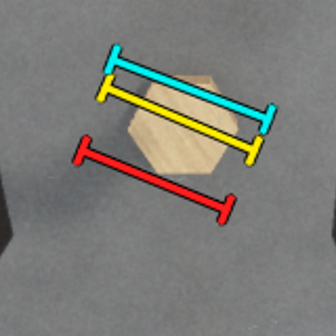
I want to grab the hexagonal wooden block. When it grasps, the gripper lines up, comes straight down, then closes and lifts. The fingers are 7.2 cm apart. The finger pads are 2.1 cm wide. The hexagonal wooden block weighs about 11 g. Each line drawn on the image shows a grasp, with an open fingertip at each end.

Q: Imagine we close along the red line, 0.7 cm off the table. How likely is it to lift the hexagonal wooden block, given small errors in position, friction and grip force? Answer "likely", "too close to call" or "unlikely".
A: unlikely
